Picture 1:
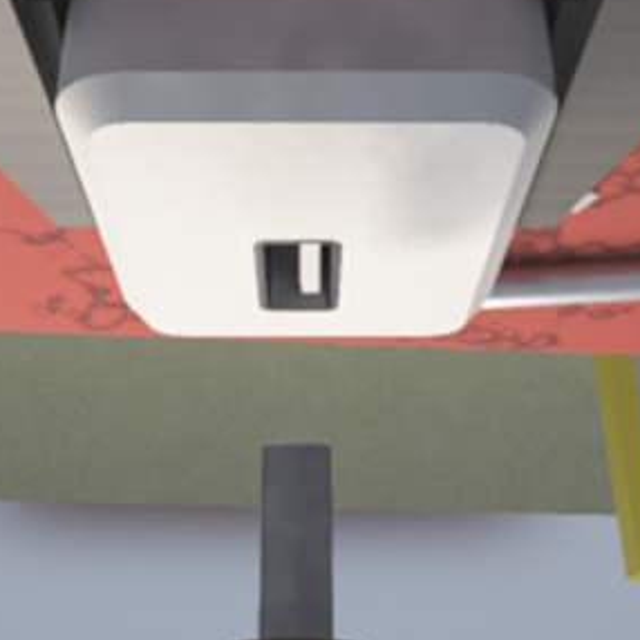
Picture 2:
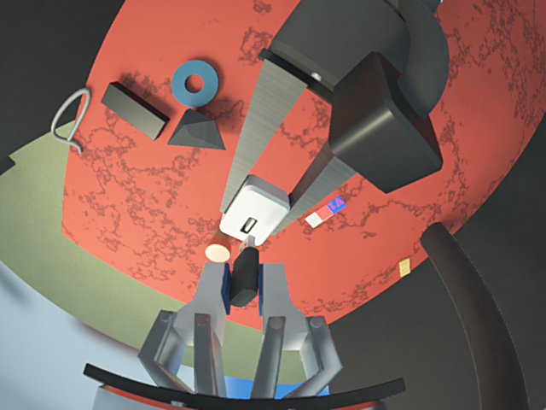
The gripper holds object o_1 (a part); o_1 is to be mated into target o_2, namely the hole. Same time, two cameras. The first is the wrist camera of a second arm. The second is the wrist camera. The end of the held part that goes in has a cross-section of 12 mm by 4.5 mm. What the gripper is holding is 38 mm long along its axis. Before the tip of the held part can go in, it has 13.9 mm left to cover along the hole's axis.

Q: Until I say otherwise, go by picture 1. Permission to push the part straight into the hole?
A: Yes. It's lined up and straight, so guide it straight in.

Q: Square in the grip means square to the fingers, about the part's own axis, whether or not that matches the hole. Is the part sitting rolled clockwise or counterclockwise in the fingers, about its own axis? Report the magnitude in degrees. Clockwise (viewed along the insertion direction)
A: clockwise, 31°
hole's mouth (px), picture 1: (298, 278)
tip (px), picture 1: (297, 463)
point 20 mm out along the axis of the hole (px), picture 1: (297, 556)
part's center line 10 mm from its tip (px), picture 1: (296, 620)
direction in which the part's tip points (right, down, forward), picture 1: [0.00, -0.85, 0.53]
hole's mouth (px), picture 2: (248, 225)
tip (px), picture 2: (247, 241)
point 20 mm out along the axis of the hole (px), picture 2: (246, 249)
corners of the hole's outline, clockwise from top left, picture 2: (249, 217), (257, 220), (247, 234), (240, 230)
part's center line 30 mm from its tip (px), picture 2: (244, 285)
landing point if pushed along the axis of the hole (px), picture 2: (248, 225)
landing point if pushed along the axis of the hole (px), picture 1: (298, 278)
